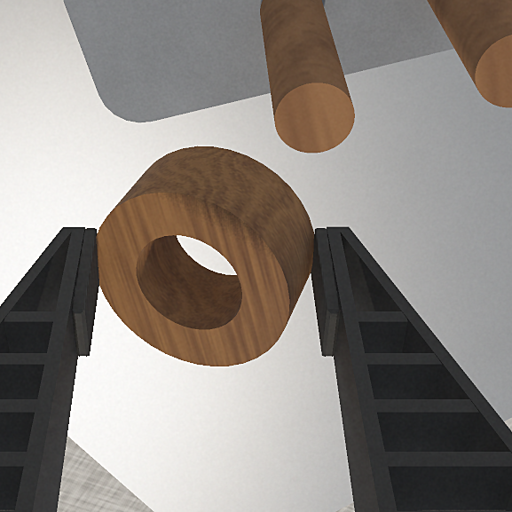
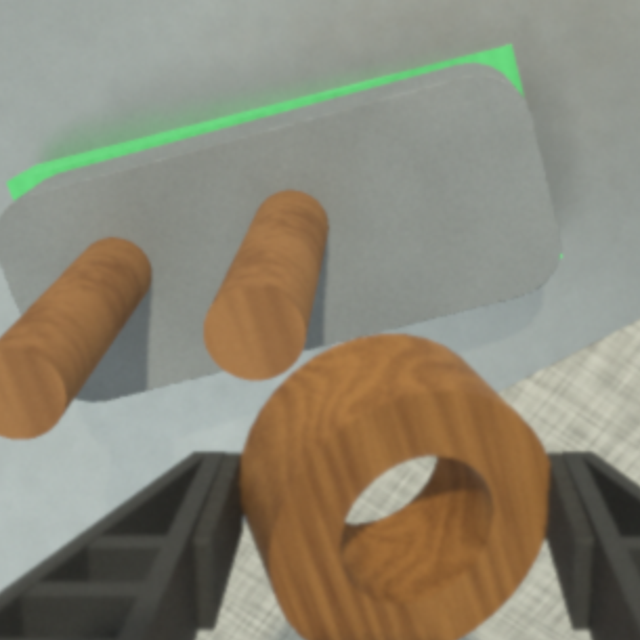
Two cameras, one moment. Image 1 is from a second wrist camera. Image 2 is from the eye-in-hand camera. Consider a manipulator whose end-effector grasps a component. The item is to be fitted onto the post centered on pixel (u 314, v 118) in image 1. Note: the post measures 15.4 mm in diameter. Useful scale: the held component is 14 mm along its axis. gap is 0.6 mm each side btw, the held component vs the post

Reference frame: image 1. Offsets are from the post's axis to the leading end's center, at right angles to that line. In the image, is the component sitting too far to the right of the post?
No
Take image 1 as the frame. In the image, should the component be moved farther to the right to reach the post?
Yes
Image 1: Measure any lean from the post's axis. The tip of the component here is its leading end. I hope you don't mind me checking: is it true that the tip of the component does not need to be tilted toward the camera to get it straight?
No
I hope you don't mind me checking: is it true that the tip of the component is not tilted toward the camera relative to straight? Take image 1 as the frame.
Yes
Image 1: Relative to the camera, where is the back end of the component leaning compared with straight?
Toward the camera
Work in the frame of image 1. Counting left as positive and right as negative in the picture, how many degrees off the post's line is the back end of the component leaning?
20.6°
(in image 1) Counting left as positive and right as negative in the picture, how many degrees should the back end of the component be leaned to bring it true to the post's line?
-20.6°
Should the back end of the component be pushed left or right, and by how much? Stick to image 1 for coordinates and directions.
Right, 20.6°
